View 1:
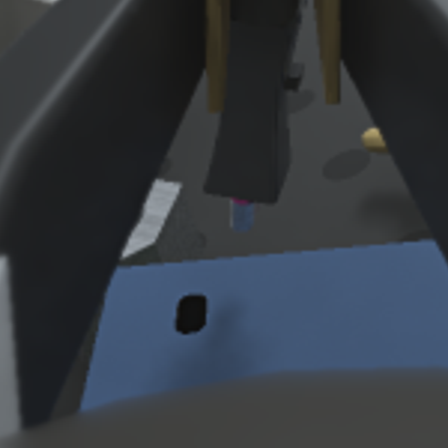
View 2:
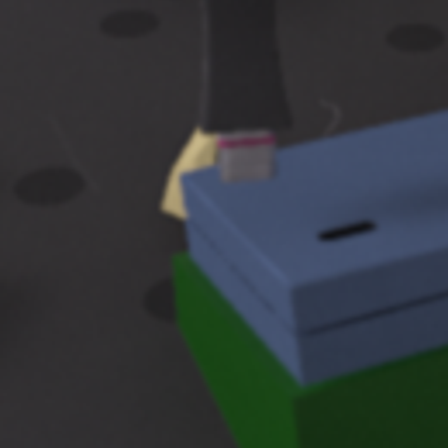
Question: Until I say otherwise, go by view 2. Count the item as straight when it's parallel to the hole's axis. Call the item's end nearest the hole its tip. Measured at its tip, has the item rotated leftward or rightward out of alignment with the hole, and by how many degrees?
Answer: Leftward, 4°
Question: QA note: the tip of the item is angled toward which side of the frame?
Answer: Left
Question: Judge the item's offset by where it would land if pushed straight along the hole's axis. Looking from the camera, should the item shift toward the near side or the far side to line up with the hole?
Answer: Near side
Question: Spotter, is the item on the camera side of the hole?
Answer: No
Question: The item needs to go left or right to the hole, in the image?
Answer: Right
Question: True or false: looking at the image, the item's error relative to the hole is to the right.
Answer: False
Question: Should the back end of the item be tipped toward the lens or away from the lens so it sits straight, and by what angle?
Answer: Toward the lens, 8°
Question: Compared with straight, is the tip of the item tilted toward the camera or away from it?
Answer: The tip is tilted 8° toward the camera.
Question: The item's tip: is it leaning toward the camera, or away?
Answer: toward
